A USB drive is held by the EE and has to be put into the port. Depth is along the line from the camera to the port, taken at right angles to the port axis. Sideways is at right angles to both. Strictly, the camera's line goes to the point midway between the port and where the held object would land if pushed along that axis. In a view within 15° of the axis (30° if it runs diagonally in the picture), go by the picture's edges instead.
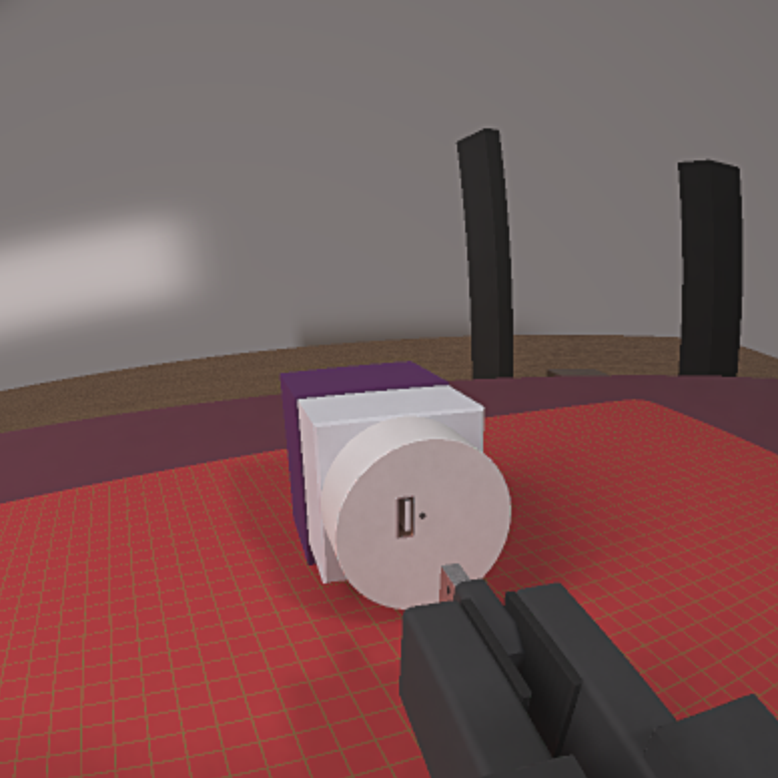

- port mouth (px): x=405, y=517
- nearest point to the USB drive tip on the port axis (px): x=454, y=589
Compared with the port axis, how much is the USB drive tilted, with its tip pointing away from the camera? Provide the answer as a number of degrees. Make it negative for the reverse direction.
0
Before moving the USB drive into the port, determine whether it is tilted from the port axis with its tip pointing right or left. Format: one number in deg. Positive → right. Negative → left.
0
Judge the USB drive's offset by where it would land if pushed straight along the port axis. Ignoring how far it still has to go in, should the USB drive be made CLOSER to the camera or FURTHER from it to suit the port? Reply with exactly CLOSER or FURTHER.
FURTHER
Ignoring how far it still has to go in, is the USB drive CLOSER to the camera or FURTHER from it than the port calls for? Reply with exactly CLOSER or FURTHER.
CLOSER
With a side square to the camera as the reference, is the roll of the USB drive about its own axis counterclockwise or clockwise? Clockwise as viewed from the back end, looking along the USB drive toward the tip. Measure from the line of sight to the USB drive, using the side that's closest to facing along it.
clockwise
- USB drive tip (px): x=448, y=586
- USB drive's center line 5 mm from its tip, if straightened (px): x=455, y=597
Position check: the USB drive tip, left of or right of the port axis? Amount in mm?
1 mm left
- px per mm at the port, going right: 3.4
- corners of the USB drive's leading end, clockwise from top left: x=440, y=564, x=458, y=562, x=455, y=606, x=437, y=608
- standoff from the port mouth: 40 mm
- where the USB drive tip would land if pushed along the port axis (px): x=399, y=514
